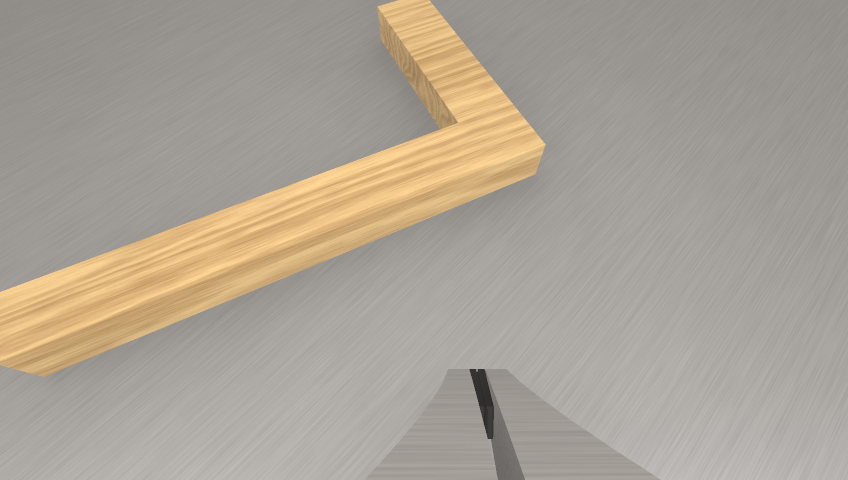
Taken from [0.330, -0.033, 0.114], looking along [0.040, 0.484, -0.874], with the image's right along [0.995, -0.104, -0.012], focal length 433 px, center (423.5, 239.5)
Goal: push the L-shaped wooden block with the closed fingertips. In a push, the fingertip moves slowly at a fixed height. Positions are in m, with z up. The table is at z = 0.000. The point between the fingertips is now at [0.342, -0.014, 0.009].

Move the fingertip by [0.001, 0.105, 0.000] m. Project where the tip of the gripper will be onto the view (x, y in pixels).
[429, 73]

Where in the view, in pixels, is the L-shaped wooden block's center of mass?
[350, 169]

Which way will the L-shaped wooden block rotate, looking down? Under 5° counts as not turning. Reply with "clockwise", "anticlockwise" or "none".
anticlockwise
